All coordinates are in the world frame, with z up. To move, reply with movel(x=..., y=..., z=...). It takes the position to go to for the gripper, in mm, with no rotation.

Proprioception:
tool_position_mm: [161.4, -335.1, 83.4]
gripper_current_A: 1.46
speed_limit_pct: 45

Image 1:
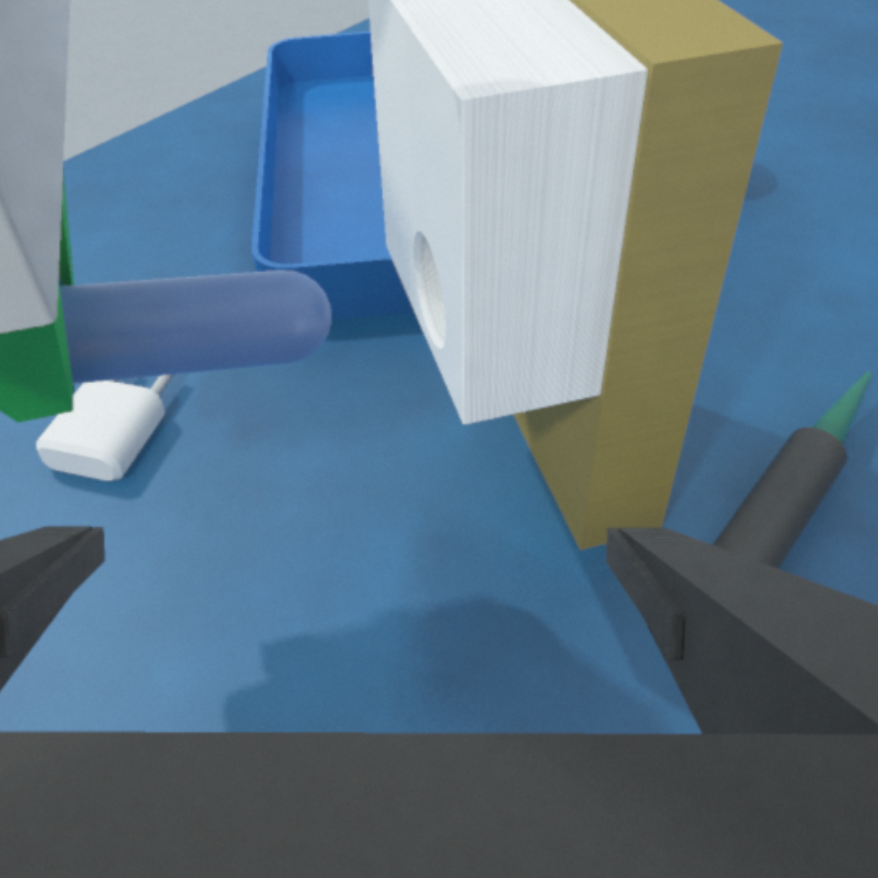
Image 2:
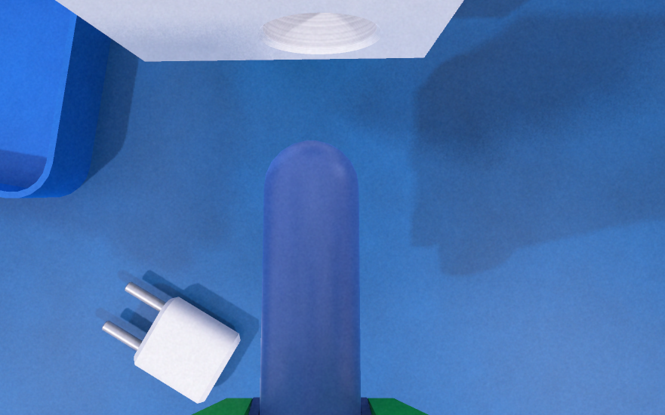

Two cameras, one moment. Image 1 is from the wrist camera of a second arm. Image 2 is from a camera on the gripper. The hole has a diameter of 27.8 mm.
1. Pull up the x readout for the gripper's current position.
161.4
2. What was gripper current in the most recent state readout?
1.46 A
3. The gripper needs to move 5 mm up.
movel(x=161.4, y=-335.1, z=88.4)
